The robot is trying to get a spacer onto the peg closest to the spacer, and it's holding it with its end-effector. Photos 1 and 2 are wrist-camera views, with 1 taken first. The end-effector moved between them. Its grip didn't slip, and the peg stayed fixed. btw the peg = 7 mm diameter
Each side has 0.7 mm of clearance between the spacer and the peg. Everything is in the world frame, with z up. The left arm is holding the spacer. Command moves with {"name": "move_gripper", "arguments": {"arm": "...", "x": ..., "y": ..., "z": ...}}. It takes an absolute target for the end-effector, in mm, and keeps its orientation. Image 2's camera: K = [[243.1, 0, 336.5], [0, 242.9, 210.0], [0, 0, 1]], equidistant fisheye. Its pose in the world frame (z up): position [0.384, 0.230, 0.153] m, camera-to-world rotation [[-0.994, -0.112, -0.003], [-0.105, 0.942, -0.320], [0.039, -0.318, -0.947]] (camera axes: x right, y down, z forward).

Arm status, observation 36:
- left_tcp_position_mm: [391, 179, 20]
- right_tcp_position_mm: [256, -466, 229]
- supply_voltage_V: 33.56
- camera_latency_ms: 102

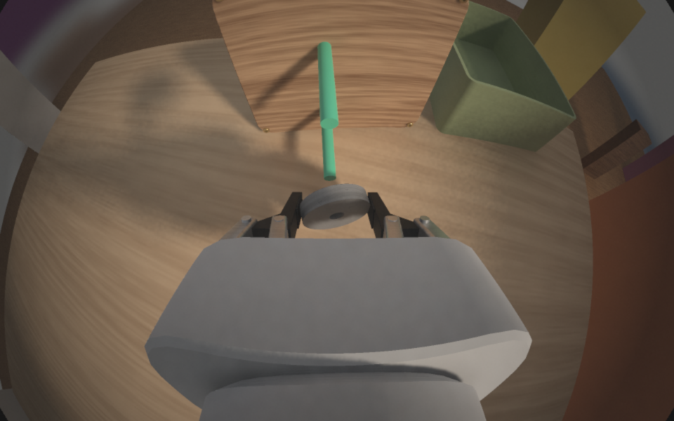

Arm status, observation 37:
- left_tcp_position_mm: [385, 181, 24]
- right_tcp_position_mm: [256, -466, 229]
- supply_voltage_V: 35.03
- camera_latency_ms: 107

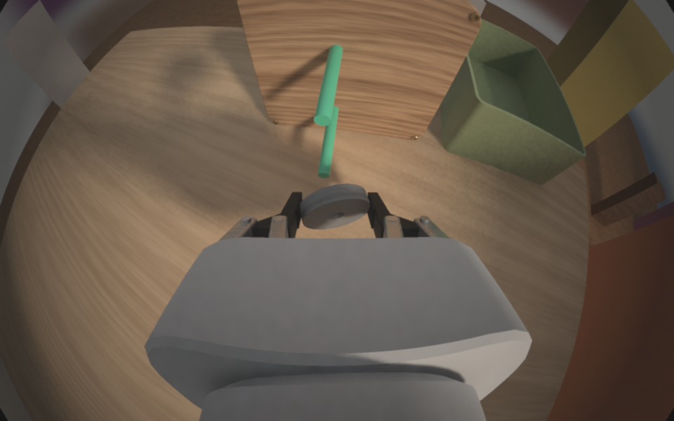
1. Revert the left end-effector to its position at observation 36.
{"name": "move_gripper", "arguments": {"arm": "left", "x": 391, "y": 179, "z": 20}}
